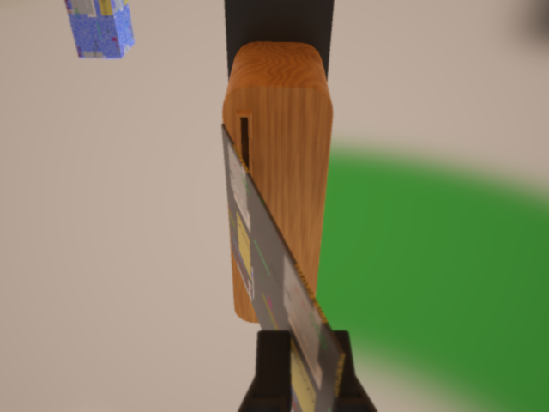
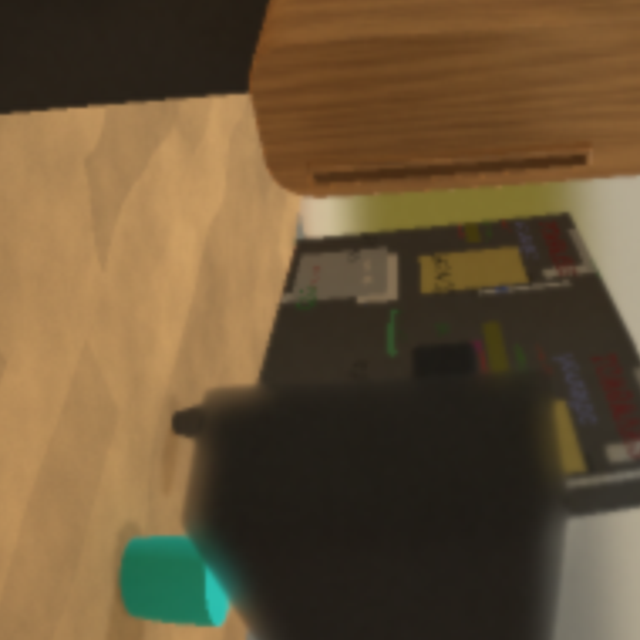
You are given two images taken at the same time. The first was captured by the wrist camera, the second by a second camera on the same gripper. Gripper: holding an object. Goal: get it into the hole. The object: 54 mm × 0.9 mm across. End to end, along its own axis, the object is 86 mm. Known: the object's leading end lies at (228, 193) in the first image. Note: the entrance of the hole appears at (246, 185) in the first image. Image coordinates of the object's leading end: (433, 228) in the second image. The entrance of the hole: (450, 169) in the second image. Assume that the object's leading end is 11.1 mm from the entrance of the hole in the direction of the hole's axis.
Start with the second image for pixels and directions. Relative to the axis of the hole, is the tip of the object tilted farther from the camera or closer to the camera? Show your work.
Tip at (433, 228)
30 mm back along its center line: (440, 297)
If it were straight, that would be at (438, 344)
The difference has a component of 39.3 px closer to the camera
At about 3.98 px/mm, that's 39.3 / 3.98 = 9.9 mm
Its tail end leans asin(9.9 / 30) = 19° that way, so its tip points farther from the camera
Final answer: farther
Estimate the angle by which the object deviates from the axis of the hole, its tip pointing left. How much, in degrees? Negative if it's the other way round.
+1
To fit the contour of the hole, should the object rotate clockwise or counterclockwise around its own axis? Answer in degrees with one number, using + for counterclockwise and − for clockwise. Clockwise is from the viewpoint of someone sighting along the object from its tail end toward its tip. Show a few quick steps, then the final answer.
Across its tip, its midline runs from (304, 239) to (562, 214)
Matched to the hole, that would run from (303, 237) to (562, 216)
So it's rolled about 1° counterclockwise
Final answer: -1
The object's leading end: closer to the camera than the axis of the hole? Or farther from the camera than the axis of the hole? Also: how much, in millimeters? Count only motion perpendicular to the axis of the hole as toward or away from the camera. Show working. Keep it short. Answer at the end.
The second image: tip at (433, 228), hole at (450, 169)
The first image: tip at (228, 193), hole at (246, 185)
Let g be the gap along the axis, d the offset away from the second image's camera, and s the offset to the right in the second image
s ≈ -4.2 mm
In the second image it looks 11.2 mm out along the axis: 0.61 g + 0.79 d + 0.02 s = 11.2
In the first image it looks -6.0 mm across the axis (right is positive): -0.99 d + 0.11 s = -6.0
Solving: g = 11.3 mm, d = 5.6 mm
Final answer: 5.6 mm farther
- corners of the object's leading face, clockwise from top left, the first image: (221, 127), (224, 127), (233, 246), (231, 246)
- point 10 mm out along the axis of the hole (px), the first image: (244, 201)
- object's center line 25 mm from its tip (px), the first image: (247, 239)
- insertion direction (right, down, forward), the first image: [0.00, -0.59, 0.81]
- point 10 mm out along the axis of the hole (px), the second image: (453, 201)
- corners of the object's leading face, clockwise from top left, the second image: (303, 237), (562, 212), (562, 216), (304, 242)
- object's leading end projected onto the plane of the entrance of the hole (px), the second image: (431, 192)
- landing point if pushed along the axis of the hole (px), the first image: (230, 175)
